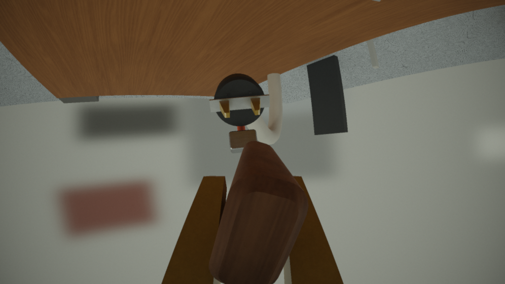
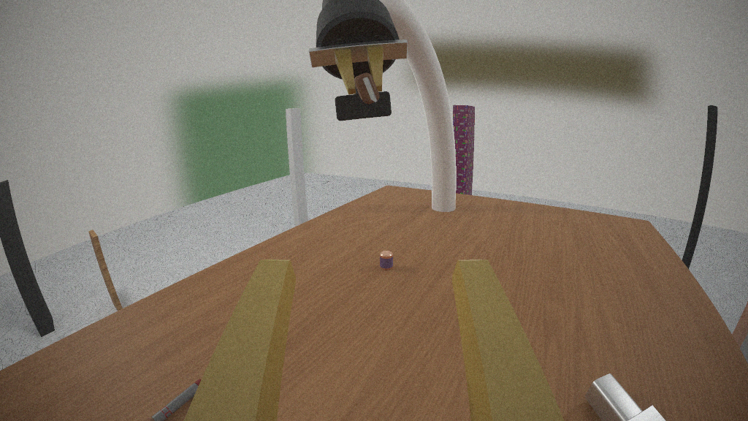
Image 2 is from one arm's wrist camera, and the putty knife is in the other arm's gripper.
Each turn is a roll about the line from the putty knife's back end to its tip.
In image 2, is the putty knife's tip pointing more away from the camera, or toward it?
Toward
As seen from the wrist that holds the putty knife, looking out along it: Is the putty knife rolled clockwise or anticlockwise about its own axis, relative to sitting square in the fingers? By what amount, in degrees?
16° clockwise
